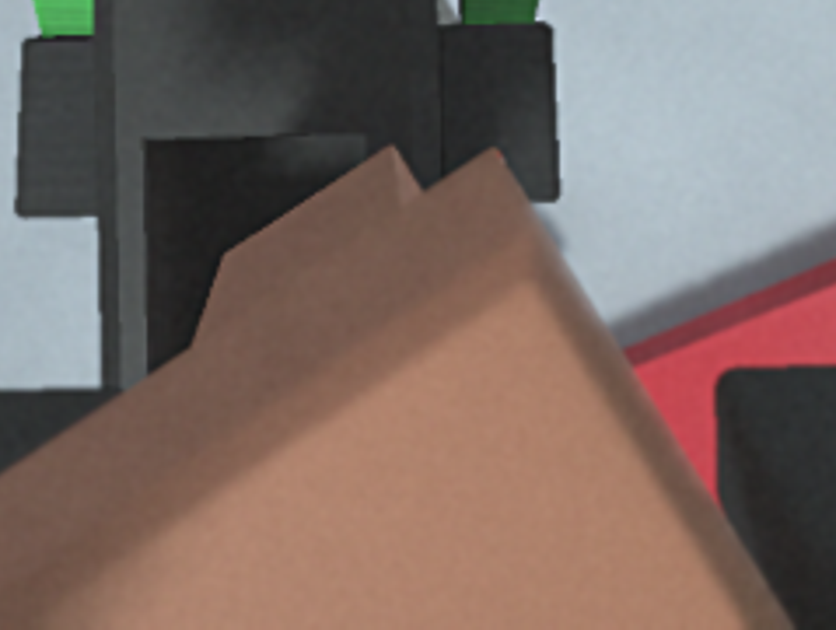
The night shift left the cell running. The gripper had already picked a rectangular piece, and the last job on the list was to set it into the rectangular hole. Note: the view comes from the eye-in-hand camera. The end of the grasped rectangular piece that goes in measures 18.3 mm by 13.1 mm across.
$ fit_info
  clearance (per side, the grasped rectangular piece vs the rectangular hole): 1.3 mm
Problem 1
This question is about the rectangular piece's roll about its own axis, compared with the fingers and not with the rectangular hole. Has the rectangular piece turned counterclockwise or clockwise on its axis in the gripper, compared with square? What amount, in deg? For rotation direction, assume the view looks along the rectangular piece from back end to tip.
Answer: 31 deg counterclockwise
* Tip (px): (381, 317)

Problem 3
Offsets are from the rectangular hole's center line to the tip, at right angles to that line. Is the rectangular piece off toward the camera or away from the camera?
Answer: toward the camera

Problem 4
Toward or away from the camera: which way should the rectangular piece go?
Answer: Away from the camera

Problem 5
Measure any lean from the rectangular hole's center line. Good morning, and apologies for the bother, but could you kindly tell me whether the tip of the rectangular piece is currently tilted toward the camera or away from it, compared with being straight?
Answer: Away

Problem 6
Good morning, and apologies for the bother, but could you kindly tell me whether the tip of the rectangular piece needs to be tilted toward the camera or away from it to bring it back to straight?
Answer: Toward

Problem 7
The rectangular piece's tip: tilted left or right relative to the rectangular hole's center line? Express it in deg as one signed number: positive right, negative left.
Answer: -2
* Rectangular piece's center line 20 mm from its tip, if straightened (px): (370, 510)
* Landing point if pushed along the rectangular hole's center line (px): (384, 276)
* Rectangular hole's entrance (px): (259, 283)

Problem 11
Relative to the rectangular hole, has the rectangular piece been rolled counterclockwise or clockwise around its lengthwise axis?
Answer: Counterclockwise
